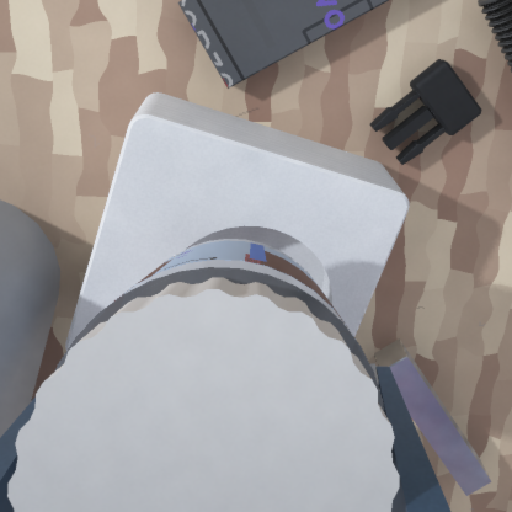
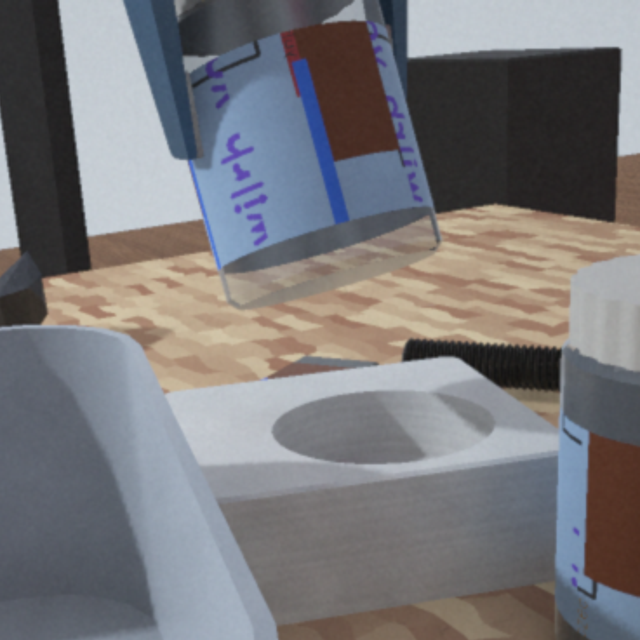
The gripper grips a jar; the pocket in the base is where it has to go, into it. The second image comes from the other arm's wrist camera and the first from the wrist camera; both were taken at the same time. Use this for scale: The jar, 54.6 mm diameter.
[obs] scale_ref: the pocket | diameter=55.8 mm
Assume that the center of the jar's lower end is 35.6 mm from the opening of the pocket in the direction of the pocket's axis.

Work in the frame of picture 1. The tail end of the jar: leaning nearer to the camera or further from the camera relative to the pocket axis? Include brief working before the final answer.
Leading end at [230, 343]
50 mm back along its center line: [220, 410]
If it were straight, that would be at [229, 501]
The difference has a component of 78.8 px nearer to the camera
At about 4.46 px/mm, that's 78.8 / 4.46 = 17.7 mm
Its tail end leans asin(17.7 / 50) = 21° that way, so its leading end points further from the camera
So: nearer

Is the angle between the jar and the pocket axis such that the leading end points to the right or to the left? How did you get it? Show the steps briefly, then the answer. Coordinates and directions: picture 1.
Leading end at [230, 343]
50 mm back along its center line: [220, 410]
If it were straight, that would be at [229, 501]
The difference has a component of 7.6 px to the left
At about 5.55 px/mm, that's 7.6 / 5.55 = 1.4 mm
Its tail end leans asin(1.4 / 50) = 2° that way, so its leading end points to the right
So: right

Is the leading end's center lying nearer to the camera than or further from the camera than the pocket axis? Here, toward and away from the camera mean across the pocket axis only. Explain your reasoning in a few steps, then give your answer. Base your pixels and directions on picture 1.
Picture 1: leading end at [230, 343], pocket at [246, 305]
Picture 2: leading end at [335, 281], pocket at [382, 424]
Let g be the gap along the axis, d the offset away from picture 1's camera, and s the offset to the right in picture 1
s ≈ -4.9 mm
In picture 1 it looks 9.1 mm out along the axis: 0.51 g + 0.86 d + 0.02 s = 9.1
In picture 2 it looks 35.5 mm out along the axis: 0.94 g - 0.27 d + 0.19 s = 35.5
Solving: g = 35.7 mm, d = -10.5 mm
So: nearer

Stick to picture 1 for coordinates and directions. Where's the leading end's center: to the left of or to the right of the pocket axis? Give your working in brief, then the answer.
Leading end at [230, 343], pocket at [246, 305]
Gap along the axis ≈ 35.6 mm
Pushed straight in, it lands at [230, 277]
Its miss has a component of 15.5 px to the left
Scale that way ≈ 3.15 px/mm
Offset = 15.5 / 3.15 = 4.9 mm
So: left
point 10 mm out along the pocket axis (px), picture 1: [247, 323]
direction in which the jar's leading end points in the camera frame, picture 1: [-0.08, 0.06, 0.99]
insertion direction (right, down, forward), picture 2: [0.07, 0.93, 0.36]
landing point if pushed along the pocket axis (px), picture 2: [342, 418]

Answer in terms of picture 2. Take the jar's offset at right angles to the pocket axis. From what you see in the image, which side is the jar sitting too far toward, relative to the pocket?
The left
